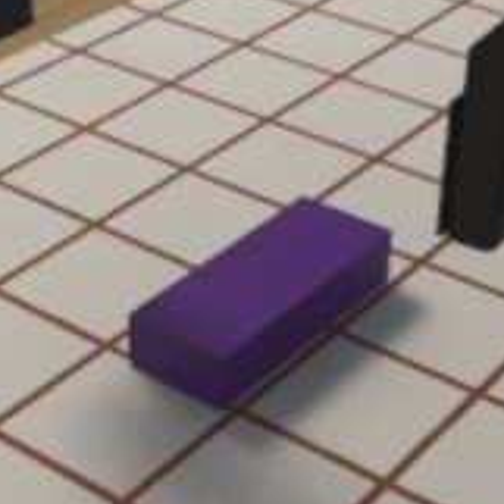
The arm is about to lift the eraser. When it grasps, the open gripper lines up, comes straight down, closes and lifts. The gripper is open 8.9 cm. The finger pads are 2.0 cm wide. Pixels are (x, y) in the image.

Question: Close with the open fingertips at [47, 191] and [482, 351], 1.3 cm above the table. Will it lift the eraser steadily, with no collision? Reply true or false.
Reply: false
